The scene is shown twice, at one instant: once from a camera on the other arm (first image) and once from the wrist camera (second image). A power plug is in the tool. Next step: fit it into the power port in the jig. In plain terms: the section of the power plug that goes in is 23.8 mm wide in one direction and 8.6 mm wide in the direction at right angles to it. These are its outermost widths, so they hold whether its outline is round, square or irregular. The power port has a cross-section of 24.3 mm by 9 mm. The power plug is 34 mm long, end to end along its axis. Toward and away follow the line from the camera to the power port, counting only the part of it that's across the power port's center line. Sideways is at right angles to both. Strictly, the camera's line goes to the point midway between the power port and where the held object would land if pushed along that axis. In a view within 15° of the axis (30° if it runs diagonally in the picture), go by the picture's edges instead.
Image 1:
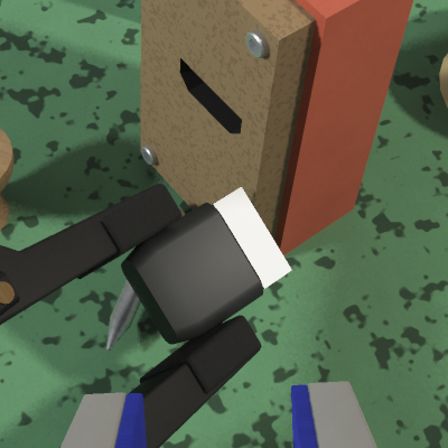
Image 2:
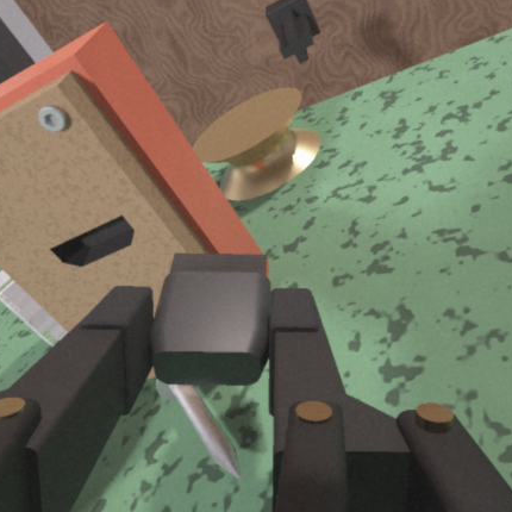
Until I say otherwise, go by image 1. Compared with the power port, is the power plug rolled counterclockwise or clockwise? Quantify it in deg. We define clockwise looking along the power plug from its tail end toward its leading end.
clockwise, 28 deg
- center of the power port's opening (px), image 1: (209, 100)
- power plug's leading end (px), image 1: (260, 230)
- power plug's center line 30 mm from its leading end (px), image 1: (163, 293)
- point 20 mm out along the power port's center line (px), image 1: (143, 137)
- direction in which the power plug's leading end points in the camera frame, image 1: [0.77, -0.48, 0.43]
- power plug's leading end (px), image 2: (221, 266)
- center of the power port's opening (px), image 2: (95, 244)
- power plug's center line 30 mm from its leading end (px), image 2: (209, 353)
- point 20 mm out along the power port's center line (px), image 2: (72, 295)
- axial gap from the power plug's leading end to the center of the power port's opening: 5.4 mm
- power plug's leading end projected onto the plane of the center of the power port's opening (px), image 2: (223, 253)
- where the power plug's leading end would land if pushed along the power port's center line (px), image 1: (277, 220)
